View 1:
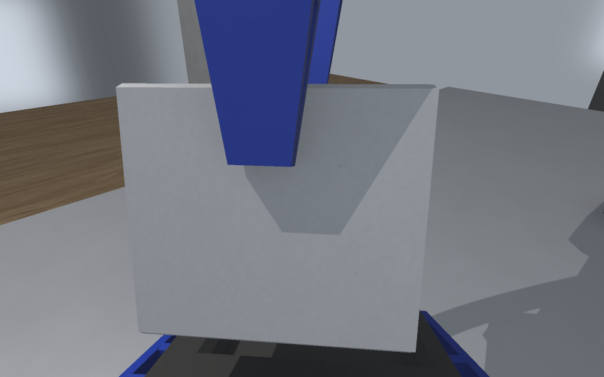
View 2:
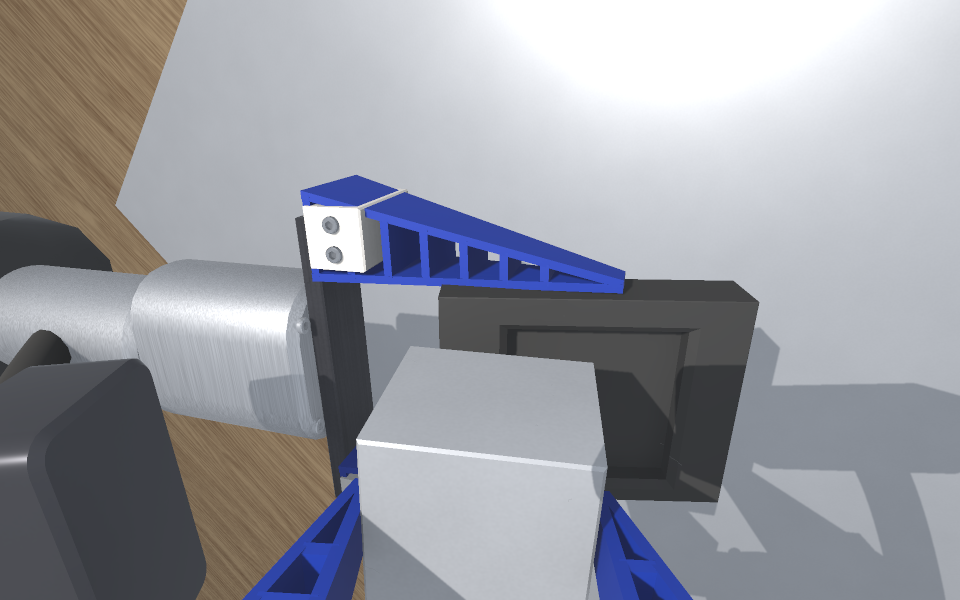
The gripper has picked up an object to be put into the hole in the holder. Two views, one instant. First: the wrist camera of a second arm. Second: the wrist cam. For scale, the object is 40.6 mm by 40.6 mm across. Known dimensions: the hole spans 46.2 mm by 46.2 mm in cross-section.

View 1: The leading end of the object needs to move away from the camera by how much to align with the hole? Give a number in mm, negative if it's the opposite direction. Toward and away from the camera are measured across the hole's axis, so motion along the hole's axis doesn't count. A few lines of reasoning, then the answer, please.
View 1: leading end at (290, 280), hole at (316, 306)
View 2: leading end at (496, 430), hole at (591, 412)
Let g be the gap along the axis, d the offset away from view 1's camera, and s the offset to the right in view 1
s ≈ -6.5 mm
In view 1 it looks 4.8 mm out along the axis: 0.91 g + 0.42 d + 0.01 s = 4.8
In view 2 it looks -22.6 mm across the axis (right is positive): 0.96 d - 0.27 s = -22.6
Solving: g = 17.1 mm, d = -25.4 mm
Final answer: 25.4
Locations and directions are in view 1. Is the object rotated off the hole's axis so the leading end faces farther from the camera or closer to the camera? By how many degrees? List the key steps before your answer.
Leading end at (290, 280)
20 mm back along its center line: (290, 184)
If it were straight, that would be at (292, 182)
The difference has a component of 1.0 px closer to the camera
At about 0.53 px/mm, that's 1.0 / 0.53 = 1.9 mm
Its tail end leans asin(1.9 / 20) = 5° that way, so its leading end points farther from the camera
Final answer: farther, 5 degrees
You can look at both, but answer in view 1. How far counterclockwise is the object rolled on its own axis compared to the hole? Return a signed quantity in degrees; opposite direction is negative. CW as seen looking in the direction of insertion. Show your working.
Across its leading end, its midline runs from (196, 275) to (388, 286)
Matched to the hole, that would run from (195, 276) to (388, 284)
So it's rolled about 2° clockwise
Final answer: -2
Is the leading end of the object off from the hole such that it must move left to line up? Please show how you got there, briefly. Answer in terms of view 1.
Leading end at (290, 280), hole at (316, 306)
Gap along the axis ≈ 17.2 mm
Pushed straight in, it lands at (287, 359)
Its miss has a component of 26.5 px left
Scale that way ≈ 4.07 px/mm
Offset = 26.5 / 4.07 = 6.5 mm
Final answer: no
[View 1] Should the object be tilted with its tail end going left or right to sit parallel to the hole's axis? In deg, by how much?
right, 1 degree
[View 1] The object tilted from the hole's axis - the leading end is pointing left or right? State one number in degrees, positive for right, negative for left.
1
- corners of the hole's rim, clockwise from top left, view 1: (252, 274), (384, 280), (424, 361), (209, 348)
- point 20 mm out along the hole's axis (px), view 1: (319, 237)
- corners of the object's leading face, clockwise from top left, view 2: (413, 347), (590, 363), (572, 507), (414, 488)
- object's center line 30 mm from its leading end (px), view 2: (479, 524)
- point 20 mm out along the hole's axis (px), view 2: (605, 460)
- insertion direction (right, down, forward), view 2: [0.03, -0.36, 0.93]
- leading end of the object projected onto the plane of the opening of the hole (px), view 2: (496, 392)
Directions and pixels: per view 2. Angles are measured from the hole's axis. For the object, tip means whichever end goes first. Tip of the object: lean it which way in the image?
Left
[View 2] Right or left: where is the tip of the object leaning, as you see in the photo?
right
